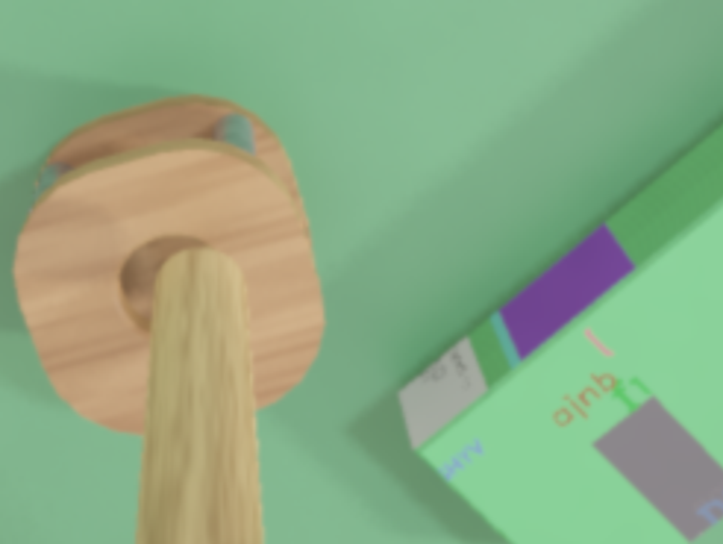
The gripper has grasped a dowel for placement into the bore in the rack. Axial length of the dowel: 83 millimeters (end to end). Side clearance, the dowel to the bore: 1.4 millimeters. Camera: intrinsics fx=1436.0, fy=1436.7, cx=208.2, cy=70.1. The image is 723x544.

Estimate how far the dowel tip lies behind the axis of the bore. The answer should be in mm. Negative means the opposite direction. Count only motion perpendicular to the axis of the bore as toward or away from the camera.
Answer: -3.7
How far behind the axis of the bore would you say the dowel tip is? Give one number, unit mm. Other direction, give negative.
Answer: -3.7
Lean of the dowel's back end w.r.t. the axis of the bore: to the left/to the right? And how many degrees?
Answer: 0 deg
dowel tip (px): (200, 290)
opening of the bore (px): (172, 289)
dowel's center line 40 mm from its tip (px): (199, 501)
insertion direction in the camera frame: [0.00, -0.28, 0.96]
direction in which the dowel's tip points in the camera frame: [0.00, -0.28, 0.96]
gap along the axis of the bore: 8.0 mm
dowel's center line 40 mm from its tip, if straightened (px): (199, 501)
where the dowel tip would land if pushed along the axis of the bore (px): (200, 260)
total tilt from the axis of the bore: 0 deg
